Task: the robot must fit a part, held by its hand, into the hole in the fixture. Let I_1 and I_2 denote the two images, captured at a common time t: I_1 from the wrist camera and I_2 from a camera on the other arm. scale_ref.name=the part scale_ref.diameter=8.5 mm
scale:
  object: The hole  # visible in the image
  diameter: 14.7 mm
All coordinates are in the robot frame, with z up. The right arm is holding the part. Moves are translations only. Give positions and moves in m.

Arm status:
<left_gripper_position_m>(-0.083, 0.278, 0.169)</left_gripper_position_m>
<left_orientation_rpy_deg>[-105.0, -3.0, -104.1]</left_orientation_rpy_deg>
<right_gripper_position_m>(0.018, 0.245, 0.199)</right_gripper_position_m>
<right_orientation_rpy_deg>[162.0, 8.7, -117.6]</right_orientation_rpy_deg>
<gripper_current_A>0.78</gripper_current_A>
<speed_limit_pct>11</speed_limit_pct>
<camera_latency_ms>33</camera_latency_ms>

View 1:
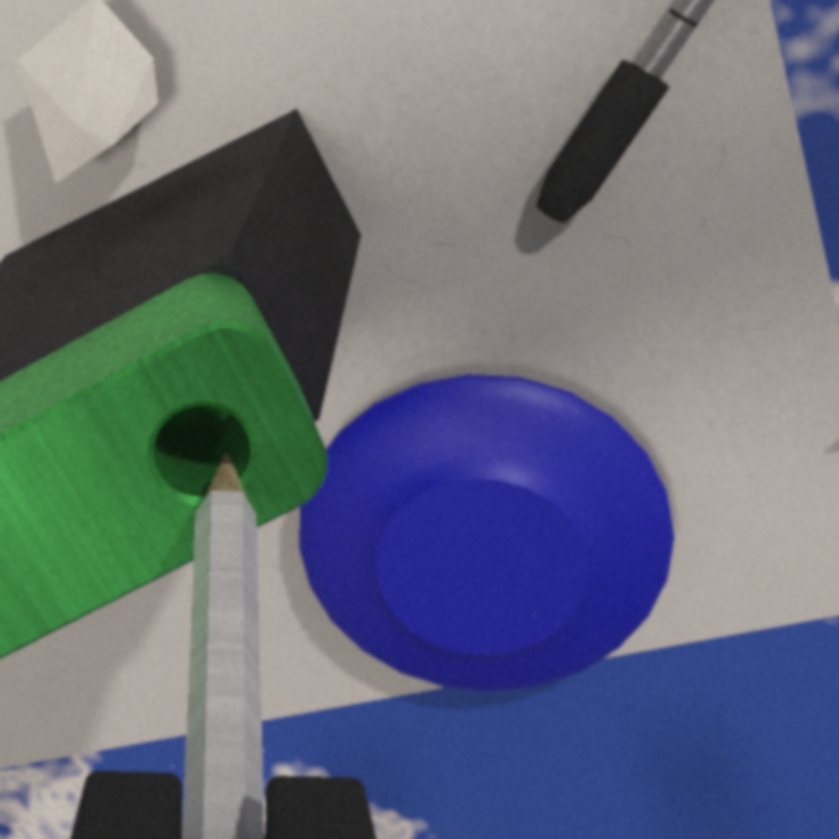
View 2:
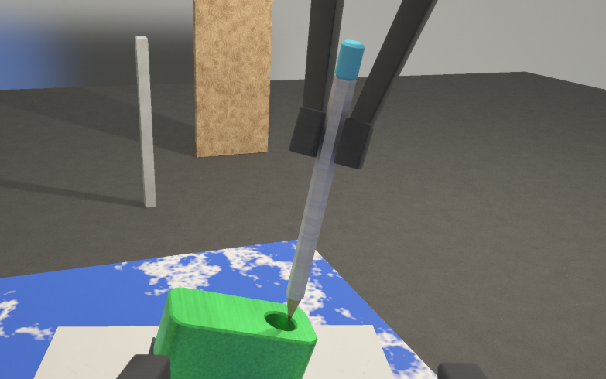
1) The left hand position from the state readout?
(-0.083, 0.278, 0.169)
